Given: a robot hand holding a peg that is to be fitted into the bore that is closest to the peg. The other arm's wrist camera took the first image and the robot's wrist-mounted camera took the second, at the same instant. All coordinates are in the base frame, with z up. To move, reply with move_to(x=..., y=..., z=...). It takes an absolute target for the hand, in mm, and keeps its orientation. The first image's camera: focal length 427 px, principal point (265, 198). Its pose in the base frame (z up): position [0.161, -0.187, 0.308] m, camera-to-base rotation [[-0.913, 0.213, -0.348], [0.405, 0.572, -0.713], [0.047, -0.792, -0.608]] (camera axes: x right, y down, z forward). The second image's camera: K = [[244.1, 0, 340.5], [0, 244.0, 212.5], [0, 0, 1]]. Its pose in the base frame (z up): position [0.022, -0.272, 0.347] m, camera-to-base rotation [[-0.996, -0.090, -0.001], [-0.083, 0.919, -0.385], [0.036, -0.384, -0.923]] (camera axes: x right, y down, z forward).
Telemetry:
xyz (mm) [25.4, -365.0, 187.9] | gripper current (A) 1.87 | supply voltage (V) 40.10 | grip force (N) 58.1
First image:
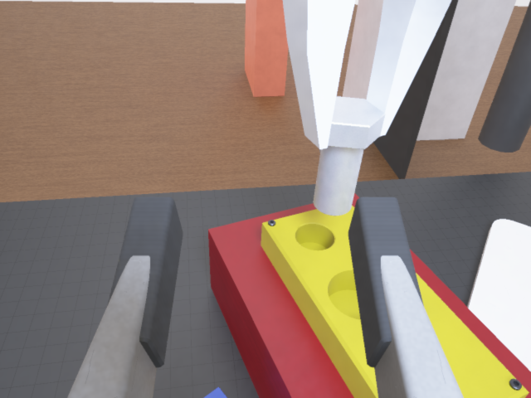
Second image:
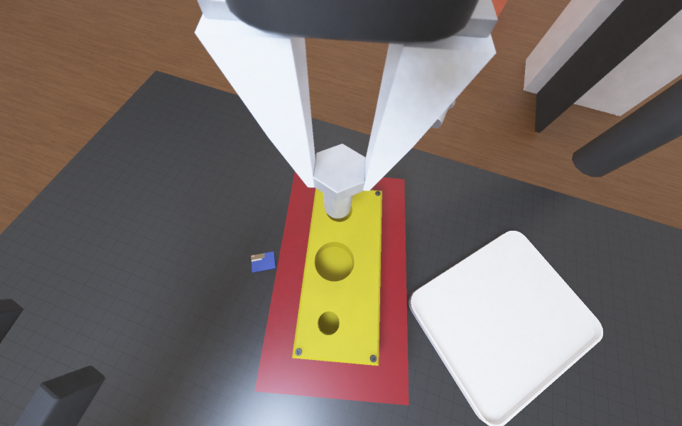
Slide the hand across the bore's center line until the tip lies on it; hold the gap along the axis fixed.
move_to(x=24.0, y=-380.4, z=187.9)
